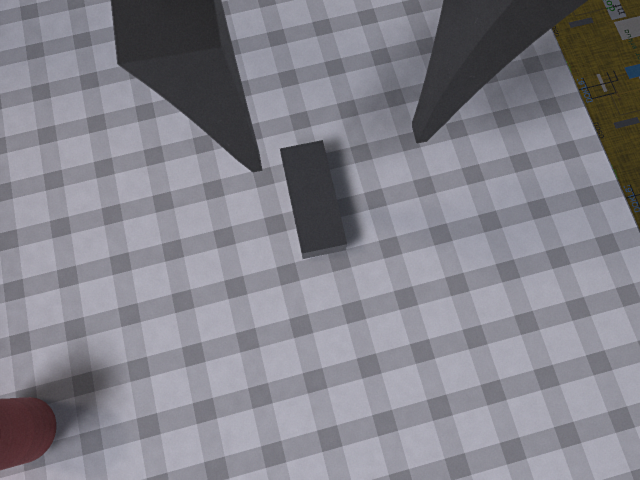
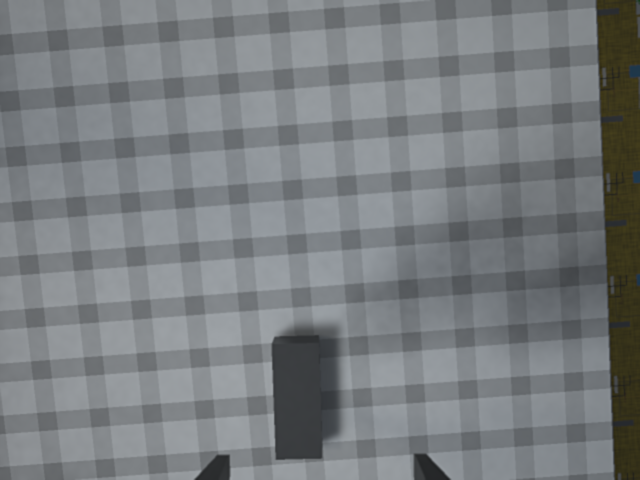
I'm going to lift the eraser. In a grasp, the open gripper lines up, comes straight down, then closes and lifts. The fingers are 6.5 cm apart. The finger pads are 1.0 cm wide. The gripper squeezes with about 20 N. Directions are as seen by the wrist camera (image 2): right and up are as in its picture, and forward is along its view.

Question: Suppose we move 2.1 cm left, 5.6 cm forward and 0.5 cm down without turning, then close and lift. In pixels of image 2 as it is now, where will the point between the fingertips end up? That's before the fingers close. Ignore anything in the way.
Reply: (278, 409)

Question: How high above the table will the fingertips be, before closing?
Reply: 0.6 cm

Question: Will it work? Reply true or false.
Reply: true

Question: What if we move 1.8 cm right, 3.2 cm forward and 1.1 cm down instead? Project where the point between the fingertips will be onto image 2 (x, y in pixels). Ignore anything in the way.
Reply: (361, 446)

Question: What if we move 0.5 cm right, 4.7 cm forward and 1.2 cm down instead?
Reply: (331, 432)
